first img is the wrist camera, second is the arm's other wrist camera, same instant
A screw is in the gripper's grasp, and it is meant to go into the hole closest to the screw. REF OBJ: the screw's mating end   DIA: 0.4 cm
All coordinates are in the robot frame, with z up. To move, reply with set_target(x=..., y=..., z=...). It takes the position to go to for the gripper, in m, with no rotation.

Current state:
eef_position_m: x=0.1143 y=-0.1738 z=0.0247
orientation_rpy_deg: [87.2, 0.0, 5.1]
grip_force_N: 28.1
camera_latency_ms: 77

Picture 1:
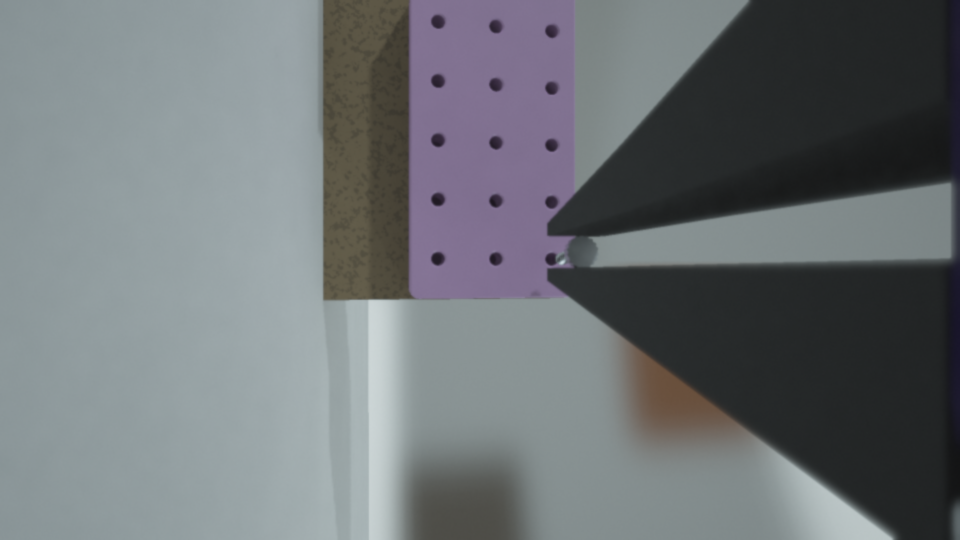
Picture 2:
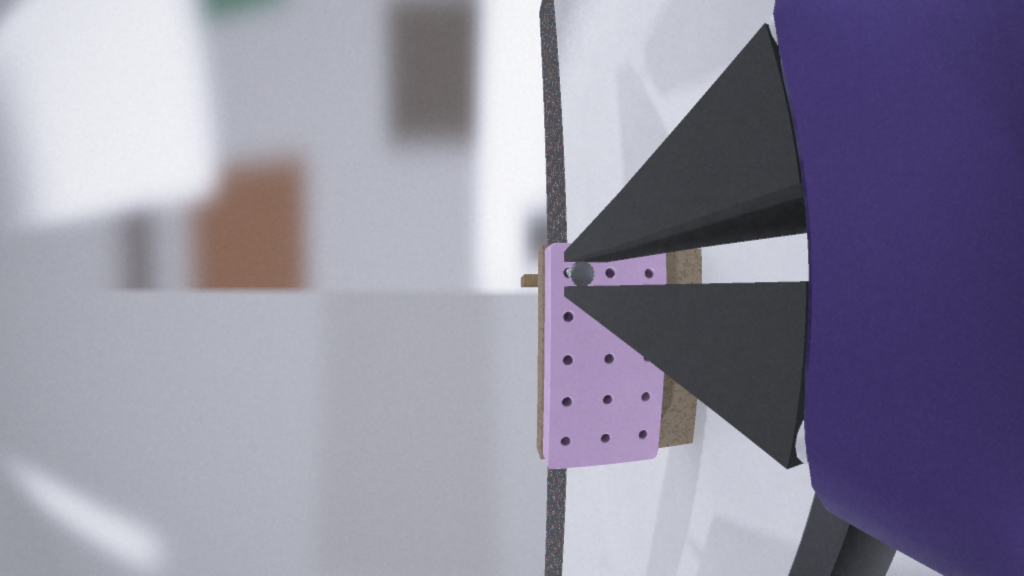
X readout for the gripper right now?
0.1143
